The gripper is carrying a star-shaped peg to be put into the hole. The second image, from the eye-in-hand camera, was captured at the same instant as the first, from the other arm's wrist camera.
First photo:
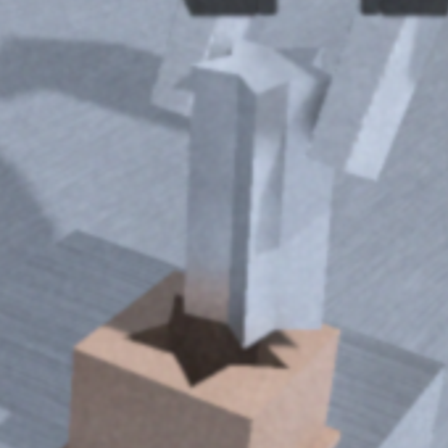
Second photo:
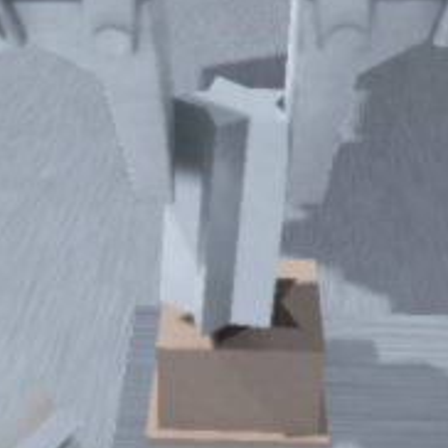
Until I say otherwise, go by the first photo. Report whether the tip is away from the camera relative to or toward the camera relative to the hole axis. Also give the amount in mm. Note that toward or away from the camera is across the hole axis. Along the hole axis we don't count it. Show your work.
The first photo: tip at [256, 309], hole at [210, 338]
The second photo: tip at [219, 303], hole at [241, 300]
Let g be the gap along the axis, d the offset away from the first photo's camera, and s the offset to the right in the first photo
s ≈ 6.1 mm
In the first photo it looks 5.0 mm out along the axis: 0.84 g + 0.54 d - 0.01 s = 5.0
In the second photo it looks -0.7 mm out along the axis: 0.8 g - 0.54 d - 0.27 s = -0.7
Solving: g = 3.7 mm, d = 3.7 mm
=> Away, 3.7 mm
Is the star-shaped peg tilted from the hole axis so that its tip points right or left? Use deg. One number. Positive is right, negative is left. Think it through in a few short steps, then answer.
Tip at [256, 309]
30 mm back along its center line: [266, 124]
If it were straight, that would be at [278, 125]
The difference has a component of 12.3 px left
At about 7.21 px/mm, that's 12.3 / 7.21 = 1.7 mm
Its tail end leans asin(1.7 / 30) = 3° that way, so its tip points right
=> 3
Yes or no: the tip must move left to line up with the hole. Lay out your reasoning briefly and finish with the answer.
Tip at [256, 309], hole at [210, 338]
Gap along the axis ≈ 3.7 mm
Pushed straight in, it lands at [253, 330]
Its miss has a component of 41.6 px right
Scale that way ≈ 6.76 px/mm
Offset = 41.6 / 6.76 = 6.2 mm
=> Yes
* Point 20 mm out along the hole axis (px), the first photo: [223, 219]
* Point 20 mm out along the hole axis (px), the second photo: [245, 208]
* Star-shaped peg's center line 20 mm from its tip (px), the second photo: [228, 206]
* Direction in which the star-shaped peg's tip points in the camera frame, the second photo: [-0.08, 0.88, 0.47]
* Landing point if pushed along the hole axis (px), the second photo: [219, 319]
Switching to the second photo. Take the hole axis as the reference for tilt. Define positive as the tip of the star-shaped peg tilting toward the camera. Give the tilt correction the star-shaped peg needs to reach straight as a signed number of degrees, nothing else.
-2
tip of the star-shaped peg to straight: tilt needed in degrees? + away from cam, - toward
+2°
